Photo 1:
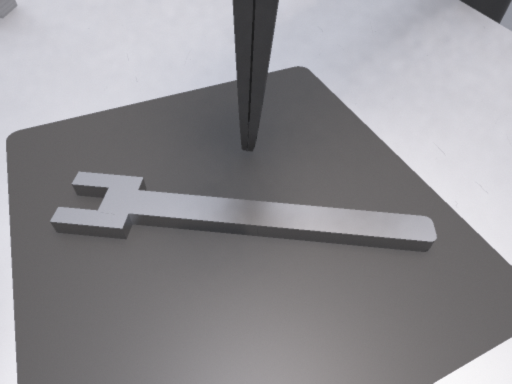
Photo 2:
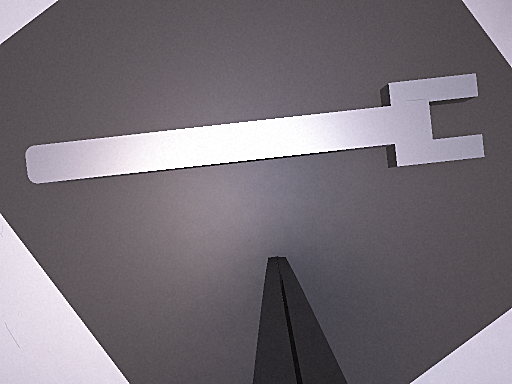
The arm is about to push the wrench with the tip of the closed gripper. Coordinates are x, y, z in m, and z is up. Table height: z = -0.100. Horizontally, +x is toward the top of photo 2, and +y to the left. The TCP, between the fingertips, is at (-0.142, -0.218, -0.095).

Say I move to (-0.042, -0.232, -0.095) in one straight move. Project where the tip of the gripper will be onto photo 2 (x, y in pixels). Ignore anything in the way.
(303, 72)

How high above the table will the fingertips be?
0.005 m

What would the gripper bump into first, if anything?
The wrench
